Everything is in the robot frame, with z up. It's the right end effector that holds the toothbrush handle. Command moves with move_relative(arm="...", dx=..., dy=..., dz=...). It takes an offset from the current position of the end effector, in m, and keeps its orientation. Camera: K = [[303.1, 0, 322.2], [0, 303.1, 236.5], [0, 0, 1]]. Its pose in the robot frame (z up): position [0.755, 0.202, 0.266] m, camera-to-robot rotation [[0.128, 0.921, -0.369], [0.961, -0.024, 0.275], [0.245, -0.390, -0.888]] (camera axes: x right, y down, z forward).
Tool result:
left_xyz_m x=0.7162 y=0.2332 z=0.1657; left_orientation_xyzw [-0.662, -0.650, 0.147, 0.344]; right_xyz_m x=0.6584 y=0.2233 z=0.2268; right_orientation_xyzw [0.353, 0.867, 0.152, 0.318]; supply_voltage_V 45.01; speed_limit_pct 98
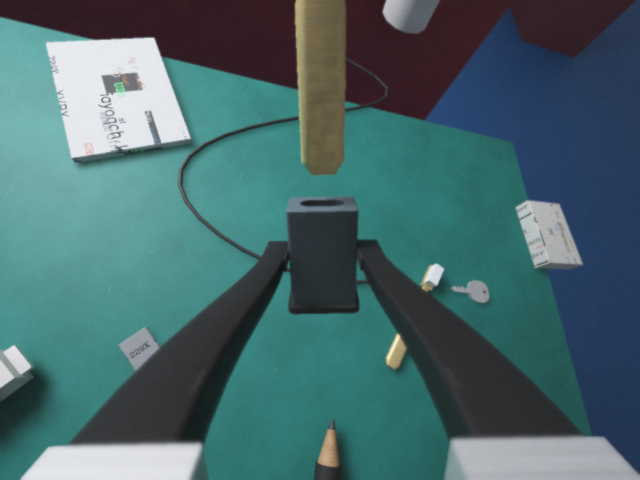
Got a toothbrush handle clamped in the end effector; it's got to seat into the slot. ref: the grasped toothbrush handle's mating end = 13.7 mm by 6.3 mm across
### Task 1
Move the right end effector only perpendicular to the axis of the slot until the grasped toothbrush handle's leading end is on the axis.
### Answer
move_relative(arm="right", dx=-0.0001, dy=-0.0005, dz=-0.0002)
